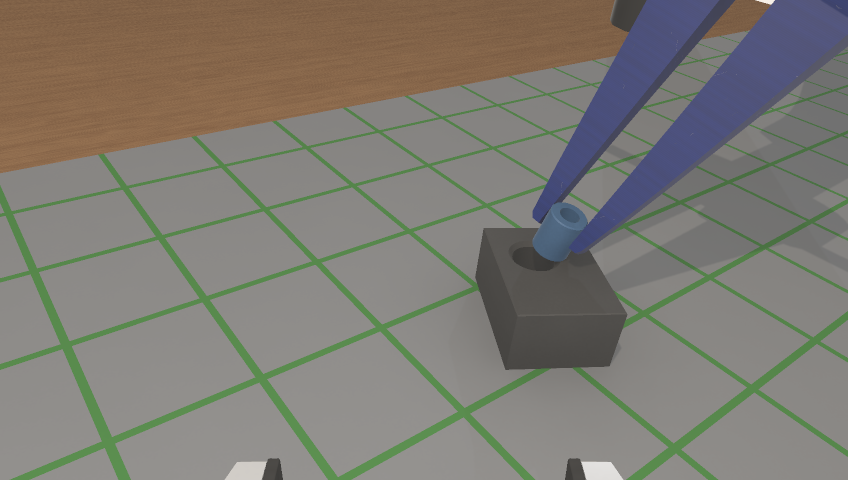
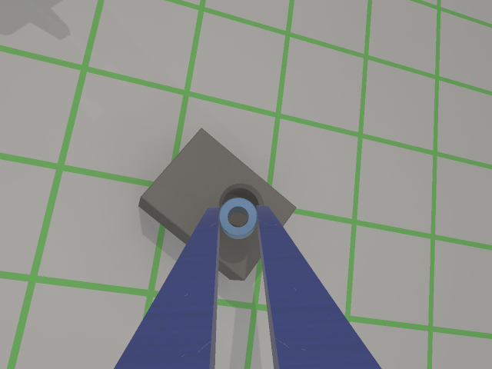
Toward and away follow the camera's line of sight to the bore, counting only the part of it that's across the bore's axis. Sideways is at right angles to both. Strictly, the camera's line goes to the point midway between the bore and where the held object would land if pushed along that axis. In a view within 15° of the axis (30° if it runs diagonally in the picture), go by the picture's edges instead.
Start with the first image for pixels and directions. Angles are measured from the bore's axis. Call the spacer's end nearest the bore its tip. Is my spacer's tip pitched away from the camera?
Yes.
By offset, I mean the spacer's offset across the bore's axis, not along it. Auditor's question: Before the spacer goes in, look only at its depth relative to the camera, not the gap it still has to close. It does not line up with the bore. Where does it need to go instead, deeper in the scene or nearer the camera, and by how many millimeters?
Nearer the camera, 4.4 mm
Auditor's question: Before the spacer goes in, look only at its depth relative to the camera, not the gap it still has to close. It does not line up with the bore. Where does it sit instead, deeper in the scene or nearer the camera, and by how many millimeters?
Deeper in the scene, 4.4 mm
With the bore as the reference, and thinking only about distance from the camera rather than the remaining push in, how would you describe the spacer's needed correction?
Closer to the camera
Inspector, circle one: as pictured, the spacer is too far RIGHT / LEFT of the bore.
Right
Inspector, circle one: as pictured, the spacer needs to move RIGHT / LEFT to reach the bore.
Left
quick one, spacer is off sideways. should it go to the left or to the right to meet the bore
to the left
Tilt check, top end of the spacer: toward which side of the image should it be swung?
Left
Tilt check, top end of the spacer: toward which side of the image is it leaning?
Right
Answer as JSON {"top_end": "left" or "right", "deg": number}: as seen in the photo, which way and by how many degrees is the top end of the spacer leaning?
{"top_end": "right", "deg": 13.8}
